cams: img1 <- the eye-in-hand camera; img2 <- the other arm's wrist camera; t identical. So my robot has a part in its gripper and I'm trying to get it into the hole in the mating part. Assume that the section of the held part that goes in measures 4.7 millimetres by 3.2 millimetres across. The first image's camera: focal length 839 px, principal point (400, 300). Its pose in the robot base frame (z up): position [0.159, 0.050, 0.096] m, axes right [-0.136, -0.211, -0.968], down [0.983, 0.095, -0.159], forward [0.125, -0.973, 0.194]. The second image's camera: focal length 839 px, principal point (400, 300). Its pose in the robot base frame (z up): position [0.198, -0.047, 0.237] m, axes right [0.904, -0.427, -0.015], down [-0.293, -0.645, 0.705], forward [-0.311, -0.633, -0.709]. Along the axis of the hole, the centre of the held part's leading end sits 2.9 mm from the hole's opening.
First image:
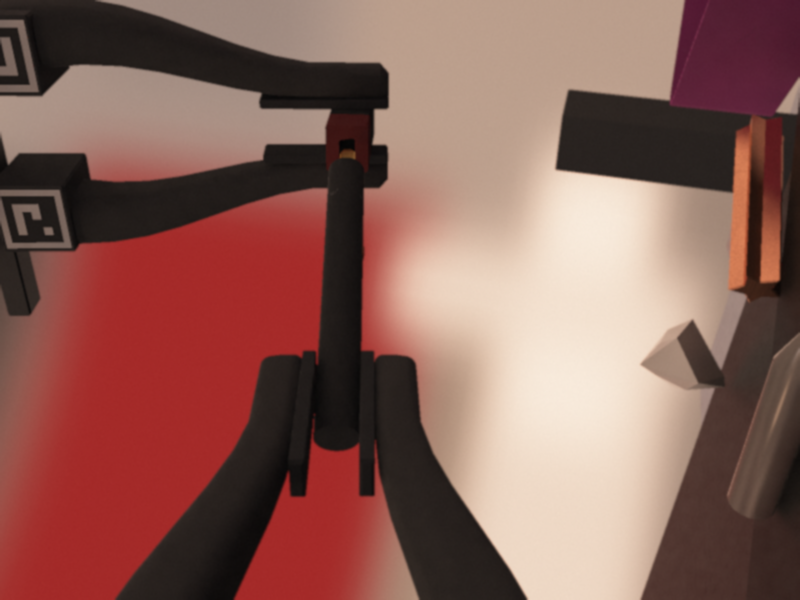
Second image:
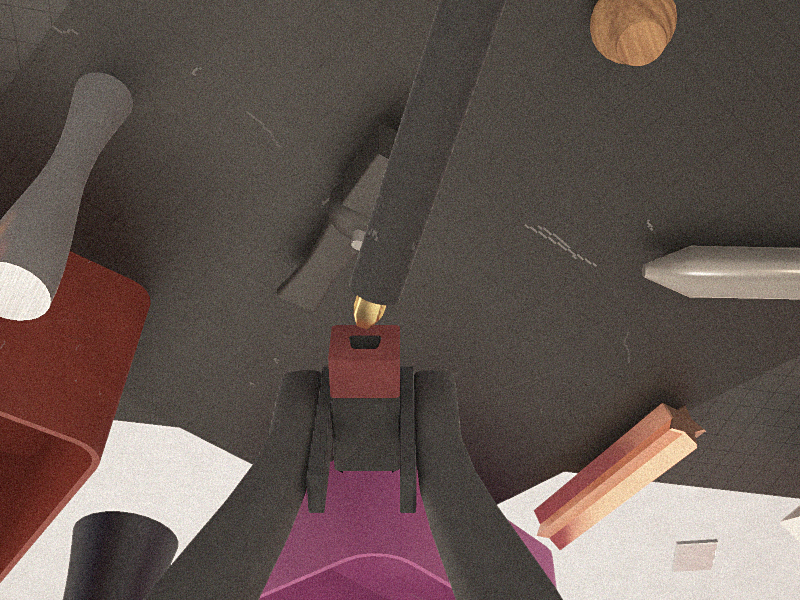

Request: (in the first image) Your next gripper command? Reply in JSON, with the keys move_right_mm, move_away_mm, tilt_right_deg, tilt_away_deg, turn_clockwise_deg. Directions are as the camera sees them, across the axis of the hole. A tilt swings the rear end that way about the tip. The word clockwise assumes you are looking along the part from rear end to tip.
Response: {"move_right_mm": -0.3, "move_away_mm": 0.3, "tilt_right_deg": -7, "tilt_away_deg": -16, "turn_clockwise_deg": -9}

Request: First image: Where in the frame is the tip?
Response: (347, 153)

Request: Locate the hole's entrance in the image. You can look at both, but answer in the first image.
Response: (346, 149)

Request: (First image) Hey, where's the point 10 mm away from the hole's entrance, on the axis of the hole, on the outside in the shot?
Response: (342, 166)

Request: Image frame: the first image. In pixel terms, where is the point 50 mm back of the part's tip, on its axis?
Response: (340, 331)

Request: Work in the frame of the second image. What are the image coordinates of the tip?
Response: (363, 325)

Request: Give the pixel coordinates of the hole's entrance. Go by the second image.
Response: (365, 342)

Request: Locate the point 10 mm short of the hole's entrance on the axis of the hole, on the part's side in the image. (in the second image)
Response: (363, 287)

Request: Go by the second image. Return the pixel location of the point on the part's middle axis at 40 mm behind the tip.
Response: (447, 75)

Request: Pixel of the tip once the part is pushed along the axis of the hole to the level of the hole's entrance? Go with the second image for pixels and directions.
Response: (363, 340)

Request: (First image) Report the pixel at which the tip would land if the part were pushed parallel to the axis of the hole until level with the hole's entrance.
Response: (348, 148)

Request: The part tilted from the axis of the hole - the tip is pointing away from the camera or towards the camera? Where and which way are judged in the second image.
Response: towards
